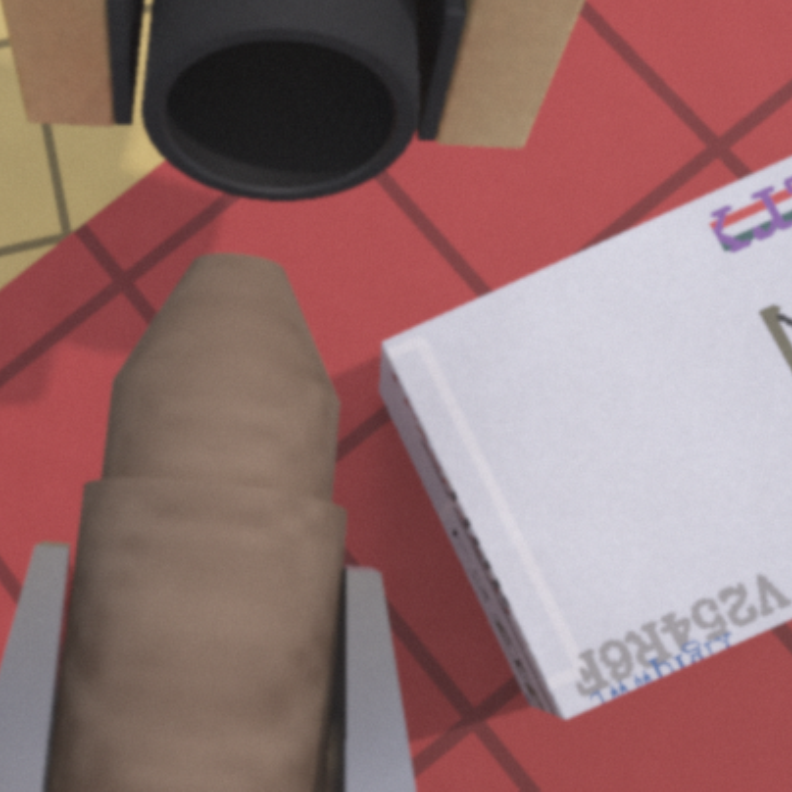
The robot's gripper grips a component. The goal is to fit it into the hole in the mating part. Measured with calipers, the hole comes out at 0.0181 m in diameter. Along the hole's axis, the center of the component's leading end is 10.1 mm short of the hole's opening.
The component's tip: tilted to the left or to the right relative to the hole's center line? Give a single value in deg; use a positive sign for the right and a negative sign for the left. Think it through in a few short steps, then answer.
Tip at [238, 267]
30 mm back along its center line: [199, 656]
If it were straight, that would be at [219, 635]
The difference has a component of 21.7 px to the left
At about 14.17 px/mm, that's 21.7 / 14.17 = 1.5 mm
Its rear end leans asin(1.5 / 30) = 3° that way, so its tip points to the right
=> 3

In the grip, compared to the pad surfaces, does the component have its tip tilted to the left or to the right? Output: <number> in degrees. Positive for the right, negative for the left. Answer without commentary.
2

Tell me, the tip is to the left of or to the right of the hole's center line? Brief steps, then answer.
Tip at [238, 267], hole at [278, 121]
Gap along the axis ≈ 10.1 mm
Pushed straight in, it lands at [243, 165]
Its miss has a component of 33.1 px to the left
Scale that way ≈ 12.42 px/mm
Offset = 33.1 / 12.42 = 2.7 mm
=> Left

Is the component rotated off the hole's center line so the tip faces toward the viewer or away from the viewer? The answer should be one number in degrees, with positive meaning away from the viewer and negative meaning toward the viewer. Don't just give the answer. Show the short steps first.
If it were straight, the component would be seen about 56° from end-on
It's seen about 74° from end-on
Its rear end leans 74 - 56 = 18° away from the viewer, so its tip points toward the viewer
=> -18

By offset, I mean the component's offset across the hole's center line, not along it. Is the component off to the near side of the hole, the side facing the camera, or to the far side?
far

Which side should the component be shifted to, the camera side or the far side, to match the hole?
The camera side, 5.7 mm.

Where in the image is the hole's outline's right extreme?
[393, 126]

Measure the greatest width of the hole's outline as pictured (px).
229 px

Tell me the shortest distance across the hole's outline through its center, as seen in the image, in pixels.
147 px

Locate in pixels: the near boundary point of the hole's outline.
[283, 42]

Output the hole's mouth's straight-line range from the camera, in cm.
11.4 cm

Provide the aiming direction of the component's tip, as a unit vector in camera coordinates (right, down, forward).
[0.10, -0.96, 0.24]

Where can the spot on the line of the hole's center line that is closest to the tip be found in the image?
[274, 226]
